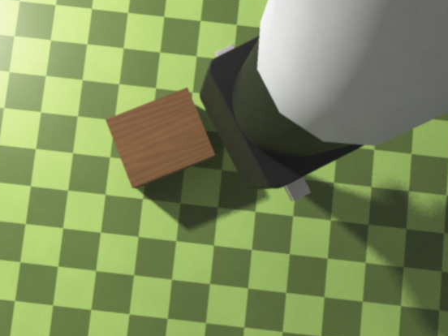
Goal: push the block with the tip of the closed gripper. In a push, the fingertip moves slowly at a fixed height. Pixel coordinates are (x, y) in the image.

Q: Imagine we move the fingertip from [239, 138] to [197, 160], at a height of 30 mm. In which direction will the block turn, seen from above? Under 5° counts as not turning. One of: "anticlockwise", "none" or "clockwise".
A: clockwise
